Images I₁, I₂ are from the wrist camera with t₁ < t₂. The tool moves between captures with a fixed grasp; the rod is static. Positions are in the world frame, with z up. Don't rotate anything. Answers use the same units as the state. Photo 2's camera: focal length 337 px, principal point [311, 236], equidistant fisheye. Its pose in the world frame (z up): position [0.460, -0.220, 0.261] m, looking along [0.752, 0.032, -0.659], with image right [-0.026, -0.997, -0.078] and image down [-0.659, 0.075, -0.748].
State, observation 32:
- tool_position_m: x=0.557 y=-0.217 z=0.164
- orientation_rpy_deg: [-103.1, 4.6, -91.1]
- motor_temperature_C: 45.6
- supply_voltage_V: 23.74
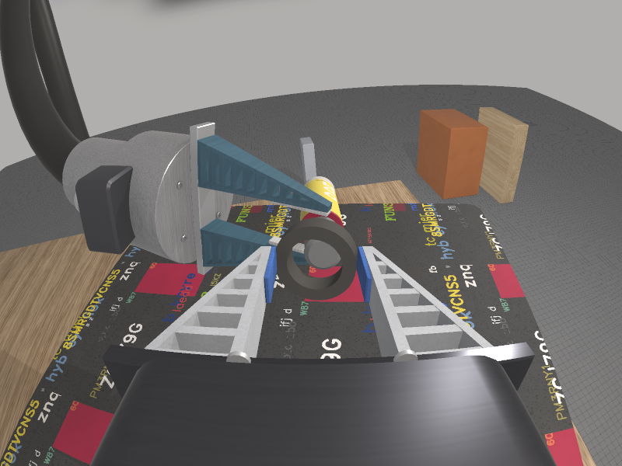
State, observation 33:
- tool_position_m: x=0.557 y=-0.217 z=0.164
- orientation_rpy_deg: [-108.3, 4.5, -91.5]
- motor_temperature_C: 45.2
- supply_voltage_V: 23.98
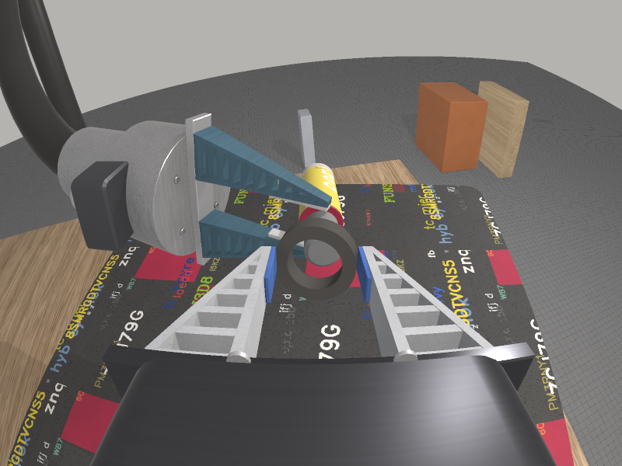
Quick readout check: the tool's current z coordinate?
0.164
